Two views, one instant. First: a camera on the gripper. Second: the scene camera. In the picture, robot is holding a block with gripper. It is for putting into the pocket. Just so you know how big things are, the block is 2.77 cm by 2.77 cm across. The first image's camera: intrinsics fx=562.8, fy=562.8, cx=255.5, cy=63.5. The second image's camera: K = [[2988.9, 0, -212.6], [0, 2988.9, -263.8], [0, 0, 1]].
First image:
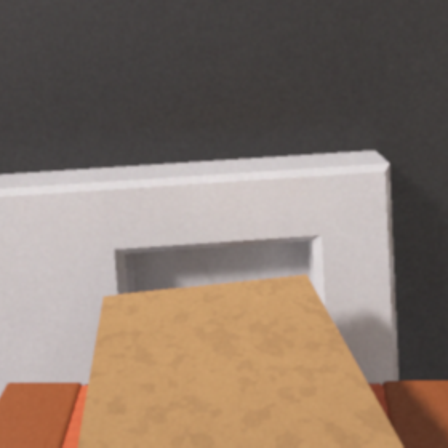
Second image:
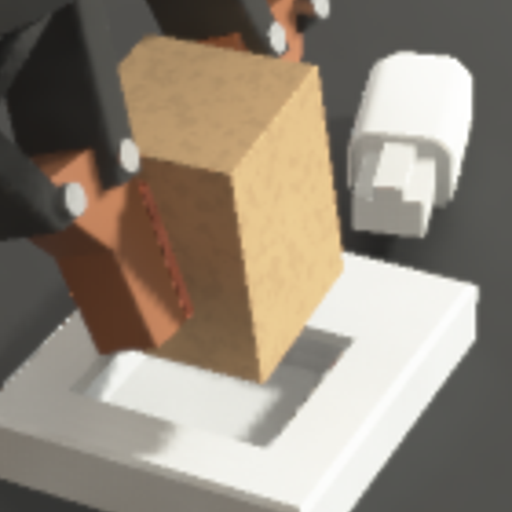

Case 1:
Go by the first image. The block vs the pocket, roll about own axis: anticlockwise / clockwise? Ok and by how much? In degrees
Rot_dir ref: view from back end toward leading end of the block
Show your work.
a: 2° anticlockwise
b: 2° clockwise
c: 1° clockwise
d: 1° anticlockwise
Across its leading end, its midline runs from (108, 392) to (307, 365)
Matched to the pocket, that would run from (108, 395) to (307, 362)
So it's rolled about 2° clockwise
Answer: b

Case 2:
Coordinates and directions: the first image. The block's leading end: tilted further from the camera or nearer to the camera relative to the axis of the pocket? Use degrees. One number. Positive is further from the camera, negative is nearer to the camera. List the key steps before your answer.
Leading end at (210, 378)
10 mm back along its center line: (219, 432)
If it were straight, that would be at (206, 429)
The difference has a component of 3.2 px further from the camera
At about 7.87 px/mm, that's 3.2 / 7.87 = 0.4 mm
Its back end leans asin(0.4 / 10) = 2° that way, so its leading end points nearer to the camera
Answer: -2

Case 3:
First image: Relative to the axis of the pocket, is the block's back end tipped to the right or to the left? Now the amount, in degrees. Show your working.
Leading end at (210, 378)
10 mm back along its center line: (219, 432)
If it were straight, that would be at (206, 429)
The difference has a component of 12.3 px to the right
At about 8.22 px/mm, that's 12.3 / 8.22 = 1.5 mm
Its back end leans asin(1.5 / 10) = 9° that way, so its leading end points to the left
Answer: 9° right

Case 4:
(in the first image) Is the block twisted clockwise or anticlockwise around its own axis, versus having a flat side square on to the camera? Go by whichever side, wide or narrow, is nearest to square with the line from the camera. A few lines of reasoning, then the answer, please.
Across its leading end, its midline runs from (108, 392) to (307, 365)
Square to the camera, that would run from (109, 402) to (306, 355)
So it's rolled about 6° clockwise
Answer: Clockwise

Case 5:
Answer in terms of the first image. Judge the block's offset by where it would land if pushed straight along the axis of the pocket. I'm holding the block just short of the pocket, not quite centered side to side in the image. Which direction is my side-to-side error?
Leftward.

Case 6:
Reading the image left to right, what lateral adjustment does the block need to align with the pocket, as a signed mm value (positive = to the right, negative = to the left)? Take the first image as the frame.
+1.7 mm
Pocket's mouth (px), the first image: (224, 342)
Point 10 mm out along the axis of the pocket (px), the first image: (222, 382)
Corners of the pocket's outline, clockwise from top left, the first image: (123, 256), (313, 243), (323, 424), (136, 439)
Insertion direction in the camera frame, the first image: [-0.03, -0.06, 1.00]
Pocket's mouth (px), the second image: (213, 364)
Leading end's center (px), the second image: (218, 306)
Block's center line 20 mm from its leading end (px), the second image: (201, 196)
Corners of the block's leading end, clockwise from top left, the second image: (178, 232), (344, 271), (262, 386), (92, 341)
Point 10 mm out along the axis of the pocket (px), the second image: (212, 306)
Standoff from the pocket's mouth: 9.2 mm
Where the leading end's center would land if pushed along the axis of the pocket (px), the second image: (219, 359)
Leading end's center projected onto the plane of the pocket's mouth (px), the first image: (213, 341)

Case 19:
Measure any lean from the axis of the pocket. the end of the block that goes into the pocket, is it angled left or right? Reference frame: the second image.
right

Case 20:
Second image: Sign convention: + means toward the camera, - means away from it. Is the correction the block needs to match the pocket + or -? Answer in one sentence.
The correction is +.

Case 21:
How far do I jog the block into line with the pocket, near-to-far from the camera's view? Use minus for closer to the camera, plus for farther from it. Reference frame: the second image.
-1.4 mm
